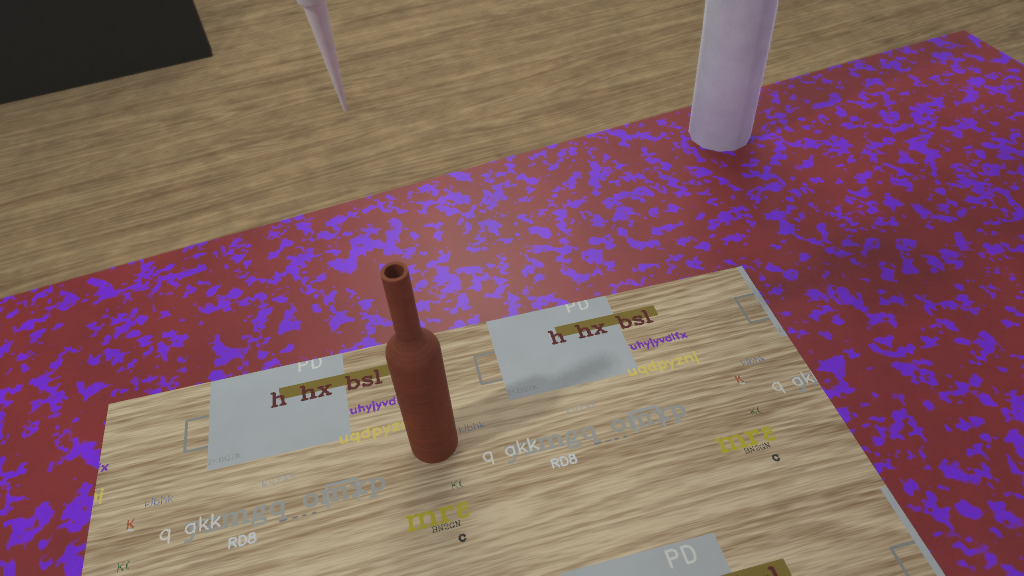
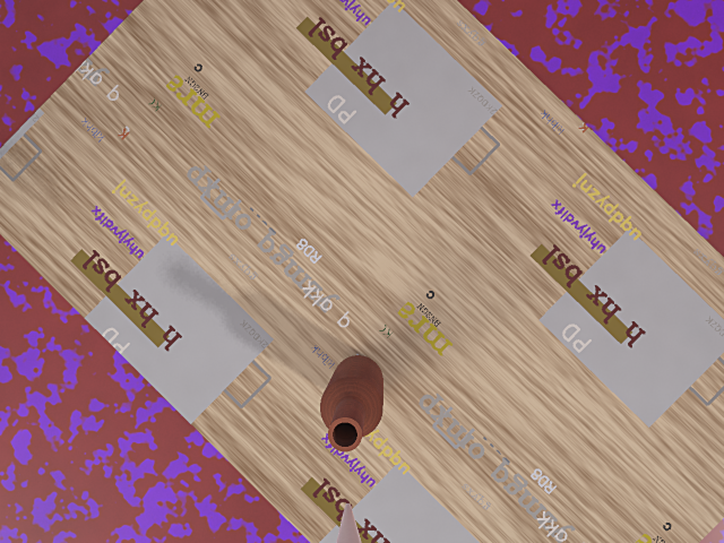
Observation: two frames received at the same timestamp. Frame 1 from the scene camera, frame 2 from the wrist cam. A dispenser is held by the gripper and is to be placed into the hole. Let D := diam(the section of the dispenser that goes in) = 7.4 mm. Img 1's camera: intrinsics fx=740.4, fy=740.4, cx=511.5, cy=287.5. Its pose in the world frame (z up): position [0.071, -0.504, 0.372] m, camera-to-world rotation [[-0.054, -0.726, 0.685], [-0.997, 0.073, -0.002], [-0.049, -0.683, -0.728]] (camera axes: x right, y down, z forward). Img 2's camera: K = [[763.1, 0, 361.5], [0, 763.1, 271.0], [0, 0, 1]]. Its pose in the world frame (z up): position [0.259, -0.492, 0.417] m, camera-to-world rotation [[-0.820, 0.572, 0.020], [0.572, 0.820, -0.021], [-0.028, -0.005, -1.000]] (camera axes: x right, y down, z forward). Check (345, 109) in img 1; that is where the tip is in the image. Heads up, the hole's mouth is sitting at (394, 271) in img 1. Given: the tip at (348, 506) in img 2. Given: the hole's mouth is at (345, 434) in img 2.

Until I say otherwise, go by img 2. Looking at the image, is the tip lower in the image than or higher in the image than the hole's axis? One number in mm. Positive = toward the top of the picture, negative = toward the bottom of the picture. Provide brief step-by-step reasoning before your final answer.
Tip at (348, 506), hole at (345, 434)
Gap along the axis ≈ 86.0 mm
Pushed straight in, it lands at (359, 433)
Its miss has a component of 0.8 px toward the top of the picture
Scale that way ≈ 2.78 px/mm
Offset = 0.8 / 2.78 = 0.3 mm
Final answer: 0.3

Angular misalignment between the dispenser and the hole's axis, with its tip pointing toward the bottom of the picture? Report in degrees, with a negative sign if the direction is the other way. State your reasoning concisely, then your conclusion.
Tip at (348, 506)
20 mm back along its center line: (348, 533)
If it were straight, that would be at (343, 533)
The difference has a component of 0.3 px toward the top of the picture
At about 4.53 px/mm, that's 0.3 / 4.53 = 0.1 mm
Its back end leans asin(0.1 / 20) = 0° that way
Final answer: 0
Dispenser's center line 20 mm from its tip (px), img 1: (330, 59)
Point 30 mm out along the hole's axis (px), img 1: (382, 220)
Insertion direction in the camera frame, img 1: [0.05, 0.68, 0.73]
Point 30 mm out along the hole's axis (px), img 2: (340, 454)
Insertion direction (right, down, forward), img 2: [0.03, 0.01, 1.00]
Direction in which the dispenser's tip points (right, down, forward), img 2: [-0.02, 0.01, 1.00]
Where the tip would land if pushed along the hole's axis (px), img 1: (387, 278)

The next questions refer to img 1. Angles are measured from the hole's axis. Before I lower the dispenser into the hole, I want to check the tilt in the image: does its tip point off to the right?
Yes

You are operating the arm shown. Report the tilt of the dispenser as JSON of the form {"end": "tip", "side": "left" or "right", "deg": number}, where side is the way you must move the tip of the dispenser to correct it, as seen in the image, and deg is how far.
{"end": "tip", "side": "left", "deg": 2}
